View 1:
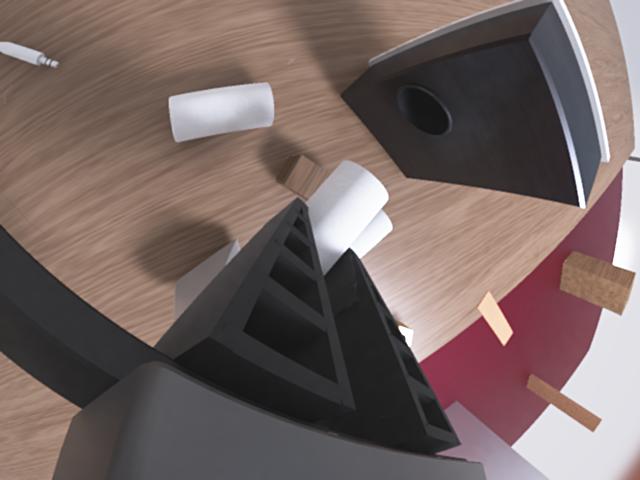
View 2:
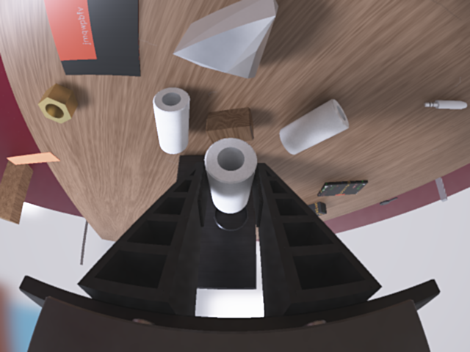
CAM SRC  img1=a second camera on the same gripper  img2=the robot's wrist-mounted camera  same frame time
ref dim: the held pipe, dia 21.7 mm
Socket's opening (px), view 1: (422, 112)
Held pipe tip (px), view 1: (364, 181)
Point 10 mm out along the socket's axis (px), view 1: (409, 127)
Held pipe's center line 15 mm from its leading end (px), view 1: (338, 211)
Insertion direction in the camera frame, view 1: [0.65, -0.76, 0.06]
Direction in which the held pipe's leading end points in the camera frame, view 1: [0.65, -0.76, 0.06]
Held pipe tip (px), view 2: (230, 195)
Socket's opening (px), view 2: (231, 213)
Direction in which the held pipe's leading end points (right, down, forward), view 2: [-0.01, 0.41, 0.91]
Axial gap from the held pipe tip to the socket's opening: 0.0406 m
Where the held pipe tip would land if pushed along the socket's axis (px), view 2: (230, 213)
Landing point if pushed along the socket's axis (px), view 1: (423, 113)
